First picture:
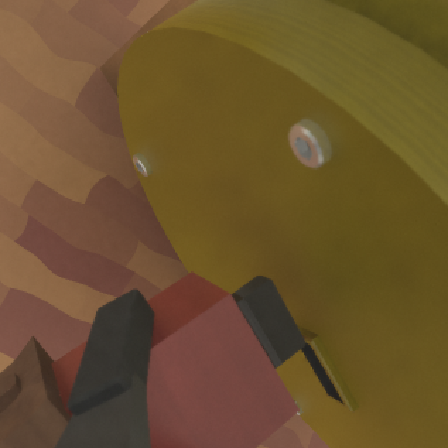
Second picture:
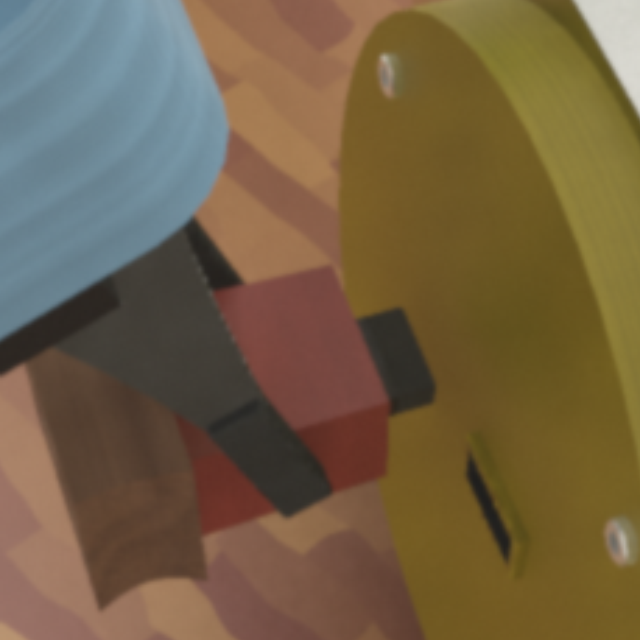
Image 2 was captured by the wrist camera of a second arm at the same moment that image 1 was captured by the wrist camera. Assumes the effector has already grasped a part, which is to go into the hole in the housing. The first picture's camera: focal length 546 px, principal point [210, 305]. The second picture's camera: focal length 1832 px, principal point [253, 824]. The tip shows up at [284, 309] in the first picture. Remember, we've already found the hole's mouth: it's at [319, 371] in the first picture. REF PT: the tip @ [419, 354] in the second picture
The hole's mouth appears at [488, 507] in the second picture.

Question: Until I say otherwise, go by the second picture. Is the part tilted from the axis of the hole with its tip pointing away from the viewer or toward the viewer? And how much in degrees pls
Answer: toward, 3°

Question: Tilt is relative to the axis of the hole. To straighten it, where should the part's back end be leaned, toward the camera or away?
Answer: It should be leaned toward the camera.

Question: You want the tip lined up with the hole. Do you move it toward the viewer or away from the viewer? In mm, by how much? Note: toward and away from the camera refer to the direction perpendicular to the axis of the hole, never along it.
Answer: toward, 5.0 mm

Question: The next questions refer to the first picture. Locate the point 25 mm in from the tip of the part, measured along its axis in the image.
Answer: [171, 393]

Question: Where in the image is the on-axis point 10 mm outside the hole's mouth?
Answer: [284, 401]

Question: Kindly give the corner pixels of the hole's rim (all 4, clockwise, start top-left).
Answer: [293, 337], [310, 344], [345, 405], [327, 394]

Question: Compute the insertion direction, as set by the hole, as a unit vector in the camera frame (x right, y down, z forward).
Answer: [0.78, -0.60, 0.20]

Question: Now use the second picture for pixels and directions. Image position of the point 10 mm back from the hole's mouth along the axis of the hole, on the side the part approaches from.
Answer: [423, 525]

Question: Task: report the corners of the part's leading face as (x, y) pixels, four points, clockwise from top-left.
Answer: [403, 308], [435, 383], [434, 400], [402, 326]

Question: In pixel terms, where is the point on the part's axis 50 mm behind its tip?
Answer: [89, 447]

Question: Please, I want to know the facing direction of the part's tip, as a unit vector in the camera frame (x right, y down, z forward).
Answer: [0.95, -0.29, 0.08]

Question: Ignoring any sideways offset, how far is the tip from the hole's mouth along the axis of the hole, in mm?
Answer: 3.3 mm

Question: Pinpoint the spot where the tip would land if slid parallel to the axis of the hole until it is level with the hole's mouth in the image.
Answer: [440, 348]

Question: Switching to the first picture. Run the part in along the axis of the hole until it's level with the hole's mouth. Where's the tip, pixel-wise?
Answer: [297, 298]
